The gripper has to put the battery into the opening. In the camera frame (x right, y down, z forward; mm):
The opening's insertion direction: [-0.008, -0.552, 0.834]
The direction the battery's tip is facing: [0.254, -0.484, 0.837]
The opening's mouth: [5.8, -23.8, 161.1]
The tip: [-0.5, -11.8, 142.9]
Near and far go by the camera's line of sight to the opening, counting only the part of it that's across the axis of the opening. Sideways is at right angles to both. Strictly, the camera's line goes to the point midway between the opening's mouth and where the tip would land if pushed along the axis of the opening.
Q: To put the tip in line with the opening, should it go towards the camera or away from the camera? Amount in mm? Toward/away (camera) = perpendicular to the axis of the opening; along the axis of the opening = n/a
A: 0.4 mm away
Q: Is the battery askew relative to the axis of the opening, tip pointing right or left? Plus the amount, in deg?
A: 15° right
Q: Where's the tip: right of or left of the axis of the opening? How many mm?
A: 6.5 mm left
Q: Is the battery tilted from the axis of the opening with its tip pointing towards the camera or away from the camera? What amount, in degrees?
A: 4° away
